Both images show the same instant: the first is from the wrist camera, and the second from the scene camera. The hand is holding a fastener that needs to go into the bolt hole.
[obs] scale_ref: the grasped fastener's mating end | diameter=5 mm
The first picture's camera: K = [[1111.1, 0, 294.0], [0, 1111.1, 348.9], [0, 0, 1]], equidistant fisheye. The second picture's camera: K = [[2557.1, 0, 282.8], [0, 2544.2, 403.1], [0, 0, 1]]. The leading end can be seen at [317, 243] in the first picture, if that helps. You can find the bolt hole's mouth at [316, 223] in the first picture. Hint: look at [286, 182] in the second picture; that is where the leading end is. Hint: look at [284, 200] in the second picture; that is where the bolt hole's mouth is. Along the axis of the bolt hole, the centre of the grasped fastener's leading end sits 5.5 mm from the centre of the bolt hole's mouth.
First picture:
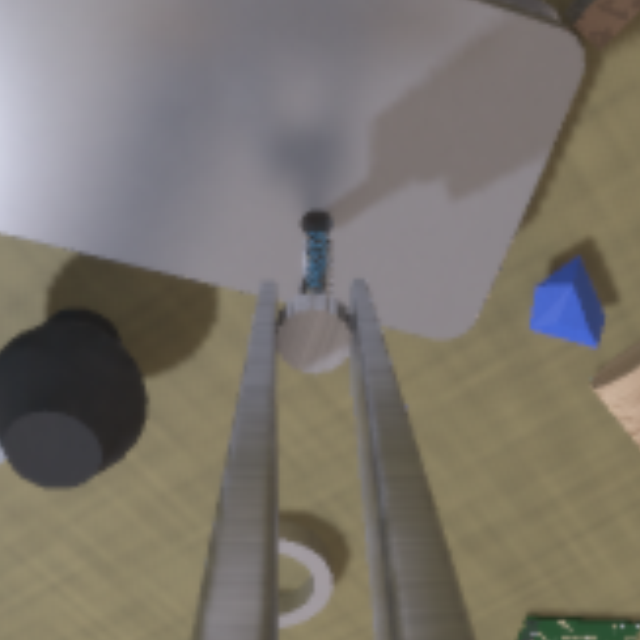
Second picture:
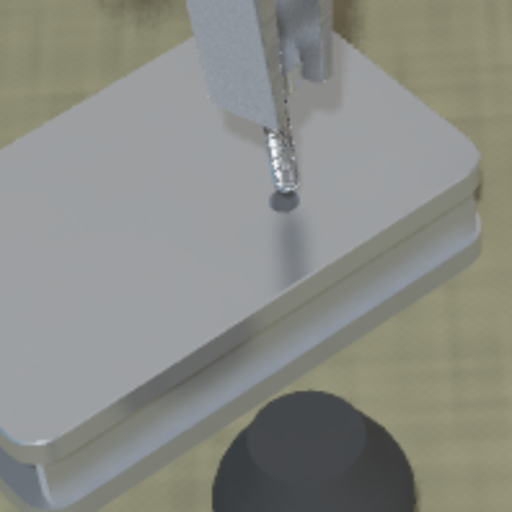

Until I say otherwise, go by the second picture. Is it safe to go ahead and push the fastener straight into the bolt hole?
No. Swing the fastener's rear end 2° right and 2° away from the camera, pivoting on its leading end. Shift the fastener 1 mm left and 1 mm away from the camera. Then guide it straight in.
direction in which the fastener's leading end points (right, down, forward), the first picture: [0.04, -0.55, 0.83]
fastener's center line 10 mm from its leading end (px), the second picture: [279, 145]
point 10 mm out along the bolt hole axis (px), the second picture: [279, 163]
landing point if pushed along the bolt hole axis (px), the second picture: [288, 202]
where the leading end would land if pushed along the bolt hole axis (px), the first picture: [316, 228]
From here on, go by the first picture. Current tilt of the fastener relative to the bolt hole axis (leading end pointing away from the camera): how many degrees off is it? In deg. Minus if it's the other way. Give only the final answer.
0
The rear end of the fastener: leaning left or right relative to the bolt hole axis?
left
